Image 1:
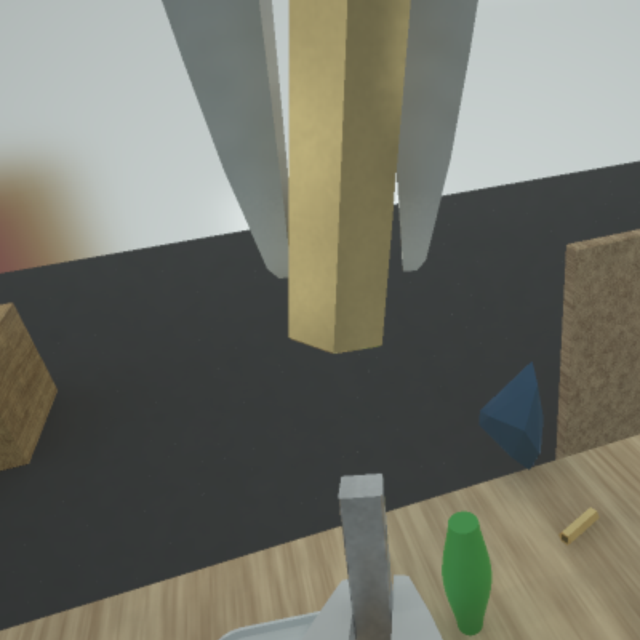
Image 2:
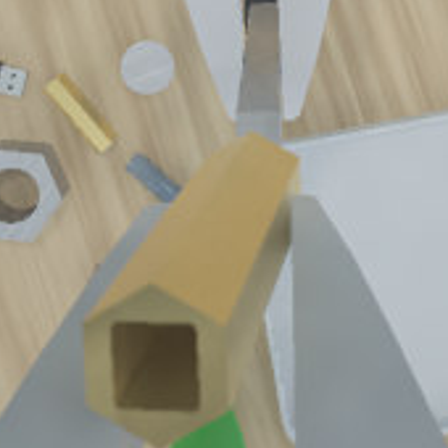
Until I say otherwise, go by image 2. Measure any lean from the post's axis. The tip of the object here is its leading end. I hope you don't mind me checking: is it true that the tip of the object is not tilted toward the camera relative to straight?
Yes
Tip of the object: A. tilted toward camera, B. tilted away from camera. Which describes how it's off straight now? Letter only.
B
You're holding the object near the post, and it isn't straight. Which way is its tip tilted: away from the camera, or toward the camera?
away
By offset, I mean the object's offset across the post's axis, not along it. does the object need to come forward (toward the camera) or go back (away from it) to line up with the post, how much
back, 4.5 mm
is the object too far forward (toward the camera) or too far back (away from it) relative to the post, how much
too far forward, 4.5 mm
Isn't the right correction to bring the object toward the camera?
No
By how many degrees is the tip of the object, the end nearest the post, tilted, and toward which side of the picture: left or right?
9° to the right
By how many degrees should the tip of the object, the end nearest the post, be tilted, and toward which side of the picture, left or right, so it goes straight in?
9° to the left
